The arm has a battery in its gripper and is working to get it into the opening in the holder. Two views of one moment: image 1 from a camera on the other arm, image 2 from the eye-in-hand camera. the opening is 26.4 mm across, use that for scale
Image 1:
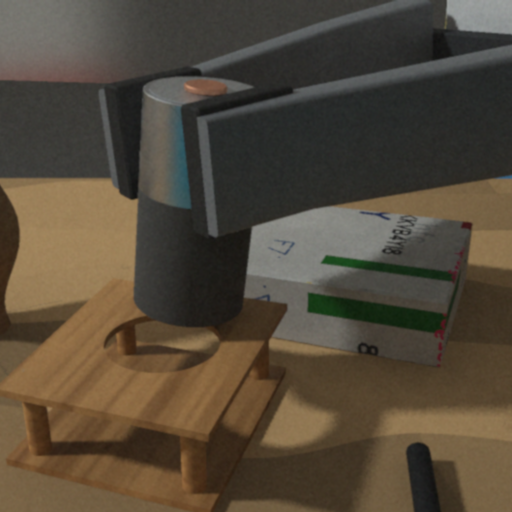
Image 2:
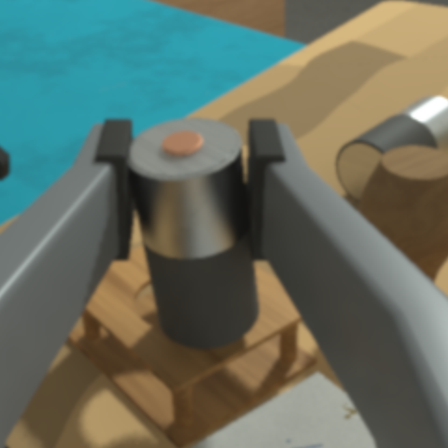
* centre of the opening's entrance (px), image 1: [162, 341]
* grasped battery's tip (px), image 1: [188, 300]
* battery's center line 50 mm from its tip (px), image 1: [205, 90]
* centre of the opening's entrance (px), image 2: [181, 299]
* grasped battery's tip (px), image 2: [208, 312]
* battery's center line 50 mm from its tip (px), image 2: [182, 145]
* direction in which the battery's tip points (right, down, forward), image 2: [0.13, 0.83, 0.55]
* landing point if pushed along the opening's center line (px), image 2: [209, 325]
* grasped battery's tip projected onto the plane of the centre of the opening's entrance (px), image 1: [188, 315]

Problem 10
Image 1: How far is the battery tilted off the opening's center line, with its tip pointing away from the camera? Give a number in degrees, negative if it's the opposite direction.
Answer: 2

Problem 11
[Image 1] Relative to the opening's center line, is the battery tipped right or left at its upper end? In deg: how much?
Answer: right, 6 degrees

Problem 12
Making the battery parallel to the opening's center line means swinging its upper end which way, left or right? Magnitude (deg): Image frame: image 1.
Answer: left, 6 degrees

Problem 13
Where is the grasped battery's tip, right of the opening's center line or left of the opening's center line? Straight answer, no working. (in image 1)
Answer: right

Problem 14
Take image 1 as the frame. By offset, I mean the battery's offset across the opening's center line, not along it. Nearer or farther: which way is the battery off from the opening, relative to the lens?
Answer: Farther

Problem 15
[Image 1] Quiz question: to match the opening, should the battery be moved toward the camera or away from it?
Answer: Toward it

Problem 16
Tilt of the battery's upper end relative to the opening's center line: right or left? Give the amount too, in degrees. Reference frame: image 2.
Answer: left, 5 degrees
